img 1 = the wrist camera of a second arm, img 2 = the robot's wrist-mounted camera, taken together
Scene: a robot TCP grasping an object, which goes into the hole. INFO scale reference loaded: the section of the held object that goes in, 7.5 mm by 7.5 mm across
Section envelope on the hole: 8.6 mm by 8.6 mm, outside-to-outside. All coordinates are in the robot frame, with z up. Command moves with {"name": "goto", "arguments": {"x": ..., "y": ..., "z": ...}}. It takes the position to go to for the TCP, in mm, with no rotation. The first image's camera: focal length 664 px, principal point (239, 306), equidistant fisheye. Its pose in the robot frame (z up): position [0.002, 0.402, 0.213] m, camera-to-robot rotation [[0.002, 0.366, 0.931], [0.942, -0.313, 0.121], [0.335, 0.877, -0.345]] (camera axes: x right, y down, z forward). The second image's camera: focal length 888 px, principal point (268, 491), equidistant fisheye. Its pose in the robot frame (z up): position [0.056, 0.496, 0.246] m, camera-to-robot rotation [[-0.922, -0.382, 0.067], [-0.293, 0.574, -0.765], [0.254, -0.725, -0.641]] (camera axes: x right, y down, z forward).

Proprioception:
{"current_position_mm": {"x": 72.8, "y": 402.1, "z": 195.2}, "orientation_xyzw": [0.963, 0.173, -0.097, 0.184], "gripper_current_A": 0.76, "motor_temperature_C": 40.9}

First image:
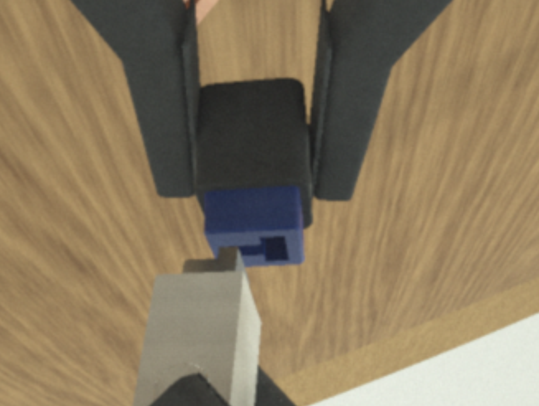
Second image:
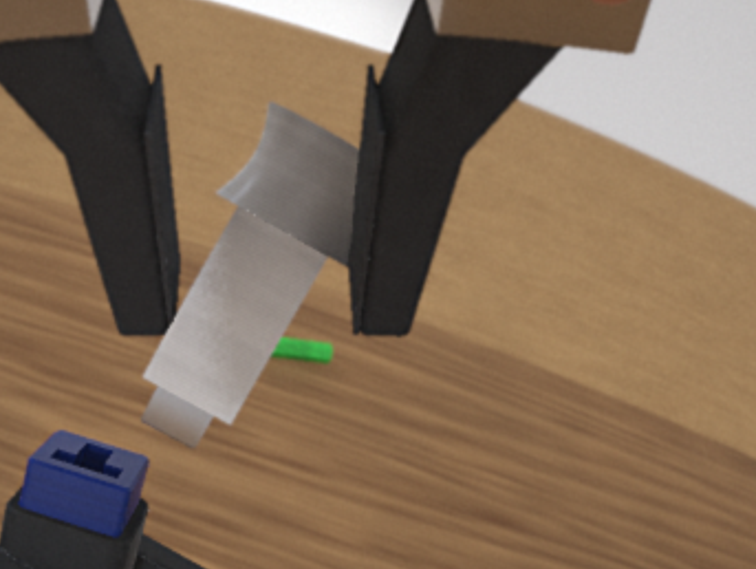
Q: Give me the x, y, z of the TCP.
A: {"x": 72.8, "y": 402.1, "z": 195.2}

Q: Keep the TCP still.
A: {"name": "goto", "arguments": {"x": 72.8, "y": 402.1, "z": 195.2}}
